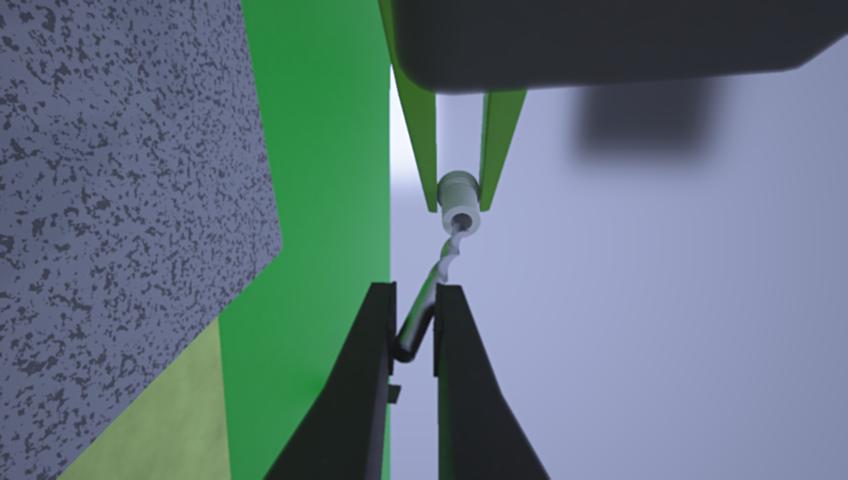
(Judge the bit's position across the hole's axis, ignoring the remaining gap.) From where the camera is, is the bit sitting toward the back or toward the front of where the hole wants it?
back
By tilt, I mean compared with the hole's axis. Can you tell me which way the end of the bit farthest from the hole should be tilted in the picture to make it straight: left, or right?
Right
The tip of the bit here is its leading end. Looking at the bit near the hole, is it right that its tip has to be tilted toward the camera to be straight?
Yes
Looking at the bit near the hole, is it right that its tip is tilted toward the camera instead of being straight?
No
